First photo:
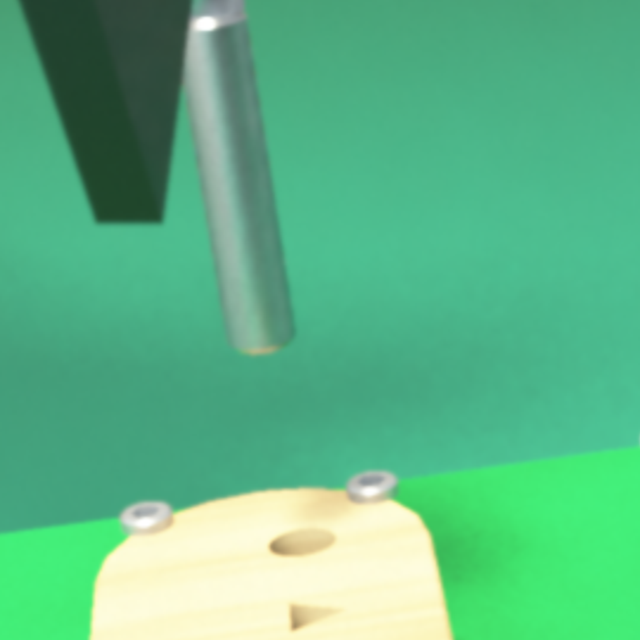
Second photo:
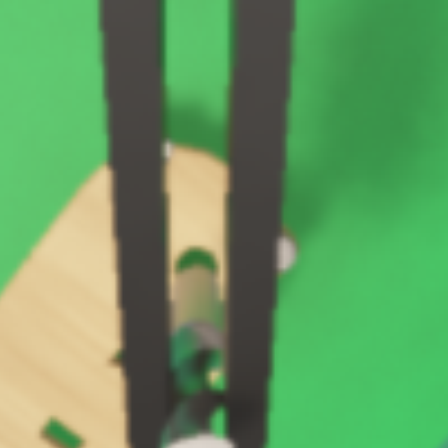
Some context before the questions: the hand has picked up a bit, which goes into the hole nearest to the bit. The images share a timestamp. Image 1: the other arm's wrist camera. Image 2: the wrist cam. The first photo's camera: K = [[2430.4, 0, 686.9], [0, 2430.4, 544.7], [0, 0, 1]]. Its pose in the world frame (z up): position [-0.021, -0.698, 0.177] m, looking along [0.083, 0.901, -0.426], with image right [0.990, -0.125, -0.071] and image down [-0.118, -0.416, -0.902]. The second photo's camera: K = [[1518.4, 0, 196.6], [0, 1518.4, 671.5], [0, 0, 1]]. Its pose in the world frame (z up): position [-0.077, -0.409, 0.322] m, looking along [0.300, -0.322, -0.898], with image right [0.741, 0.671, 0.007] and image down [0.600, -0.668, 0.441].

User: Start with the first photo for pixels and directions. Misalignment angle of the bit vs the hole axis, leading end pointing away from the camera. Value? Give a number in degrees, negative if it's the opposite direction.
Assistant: 0.1

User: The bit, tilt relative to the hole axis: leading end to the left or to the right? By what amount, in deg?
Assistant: 0.4° right
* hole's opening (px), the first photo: (302, 542)
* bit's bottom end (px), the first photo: (262, 343)
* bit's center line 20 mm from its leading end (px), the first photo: (233, 165)
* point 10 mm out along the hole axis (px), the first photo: (289, 460)
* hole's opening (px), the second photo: (196, 269)
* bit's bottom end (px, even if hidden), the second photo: (197, 291)
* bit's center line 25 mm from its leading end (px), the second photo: (197, 329)
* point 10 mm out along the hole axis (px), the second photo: (197, 282)
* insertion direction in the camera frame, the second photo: [-0.01, -0.44, 0.90]
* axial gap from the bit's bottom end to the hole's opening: 0.0236 m
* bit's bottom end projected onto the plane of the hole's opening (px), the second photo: (196, 260)
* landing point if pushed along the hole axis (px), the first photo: (293, 539)

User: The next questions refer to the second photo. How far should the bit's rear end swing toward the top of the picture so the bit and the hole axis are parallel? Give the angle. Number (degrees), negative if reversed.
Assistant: -0.2

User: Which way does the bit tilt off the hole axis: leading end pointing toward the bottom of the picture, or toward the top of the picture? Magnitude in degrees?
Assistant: 0.2° down
